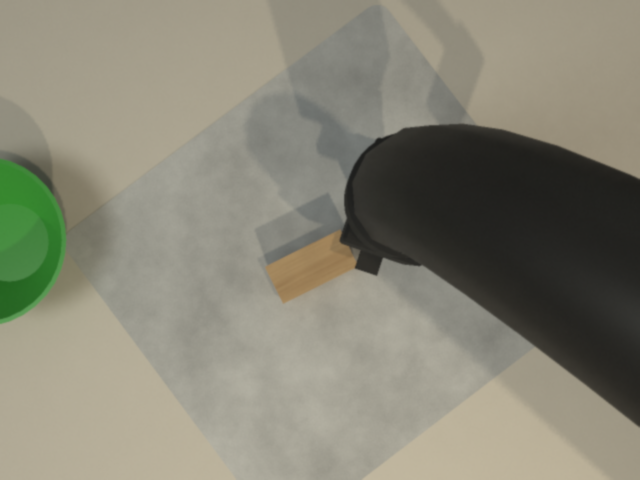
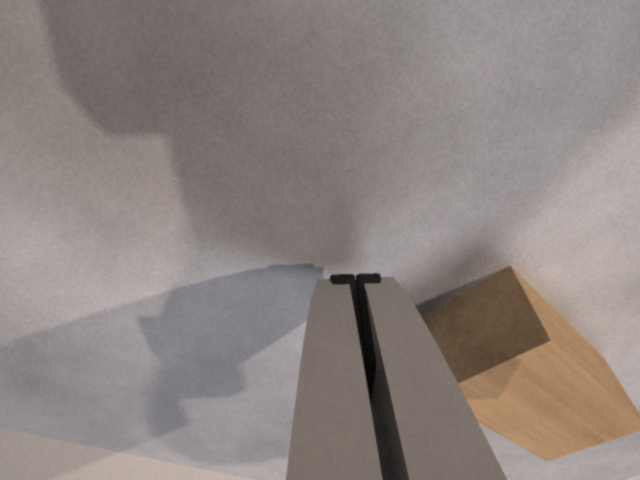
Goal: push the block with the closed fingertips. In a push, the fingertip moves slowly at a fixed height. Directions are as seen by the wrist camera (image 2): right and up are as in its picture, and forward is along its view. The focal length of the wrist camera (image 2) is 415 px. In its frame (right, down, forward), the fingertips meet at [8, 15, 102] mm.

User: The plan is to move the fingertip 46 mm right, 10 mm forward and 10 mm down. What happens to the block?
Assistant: It slides, and turns clockwise by about 15° (seen from above).
